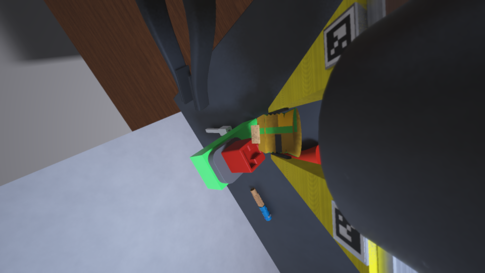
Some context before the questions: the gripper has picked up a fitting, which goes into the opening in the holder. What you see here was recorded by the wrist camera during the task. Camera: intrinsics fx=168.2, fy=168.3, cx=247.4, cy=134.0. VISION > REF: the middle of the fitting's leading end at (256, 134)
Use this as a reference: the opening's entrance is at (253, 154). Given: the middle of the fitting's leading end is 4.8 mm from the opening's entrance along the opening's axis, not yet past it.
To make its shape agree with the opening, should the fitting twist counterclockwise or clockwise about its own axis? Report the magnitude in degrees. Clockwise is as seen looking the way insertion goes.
23° counterclockwise
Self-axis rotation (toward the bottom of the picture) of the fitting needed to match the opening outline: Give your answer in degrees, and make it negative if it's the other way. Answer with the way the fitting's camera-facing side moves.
23
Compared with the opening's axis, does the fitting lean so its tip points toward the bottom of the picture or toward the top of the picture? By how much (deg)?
9° up
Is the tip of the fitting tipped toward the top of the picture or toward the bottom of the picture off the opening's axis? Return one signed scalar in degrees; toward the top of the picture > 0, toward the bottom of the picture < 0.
9
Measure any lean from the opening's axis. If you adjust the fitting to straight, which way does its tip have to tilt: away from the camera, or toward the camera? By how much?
Away from the camera, 3 degrees
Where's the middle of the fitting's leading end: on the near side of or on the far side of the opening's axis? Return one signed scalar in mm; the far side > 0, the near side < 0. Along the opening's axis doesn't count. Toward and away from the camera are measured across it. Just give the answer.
6.2
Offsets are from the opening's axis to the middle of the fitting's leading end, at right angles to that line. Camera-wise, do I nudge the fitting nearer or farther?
nearer
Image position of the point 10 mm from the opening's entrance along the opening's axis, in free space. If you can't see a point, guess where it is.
(260, 153)
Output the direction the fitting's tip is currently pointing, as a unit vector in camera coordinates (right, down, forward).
[-0.73, 0.03, 0.68]
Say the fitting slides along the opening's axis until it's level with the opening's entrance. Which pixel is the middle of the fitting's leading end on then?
(253, 134)
